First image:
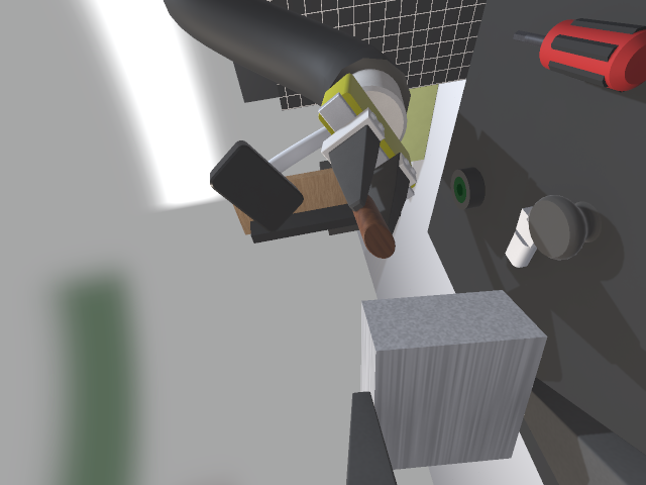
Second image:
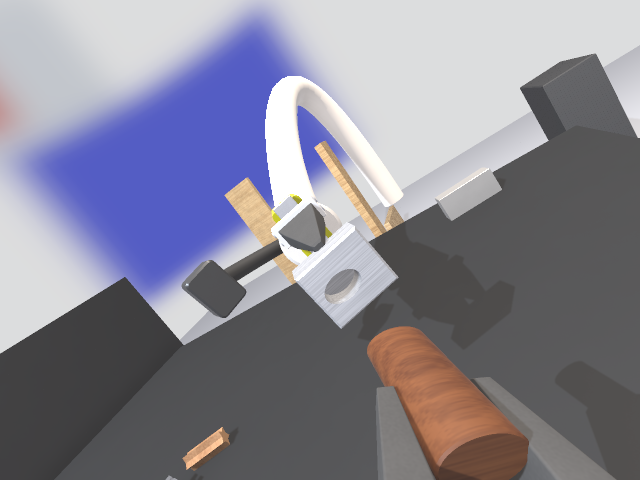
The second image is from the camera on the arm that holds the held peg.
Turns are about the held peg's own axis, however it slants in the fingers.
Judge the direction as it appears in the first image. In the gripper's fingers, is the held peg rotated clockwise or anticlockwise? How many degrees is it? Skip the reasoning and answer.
clockwise, 6°
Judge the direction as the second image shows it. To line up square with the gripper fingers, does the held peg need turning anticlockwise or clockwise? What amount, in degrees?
clockwise, 6°
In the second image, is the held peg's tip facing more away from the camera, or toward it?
away
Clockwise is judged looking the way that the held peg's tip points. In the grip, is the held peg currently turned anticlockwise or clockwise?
anticlockwise
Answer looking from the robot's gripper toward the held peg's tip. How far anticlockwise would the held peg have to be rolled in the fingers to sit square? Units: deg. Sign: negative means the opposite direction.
-6
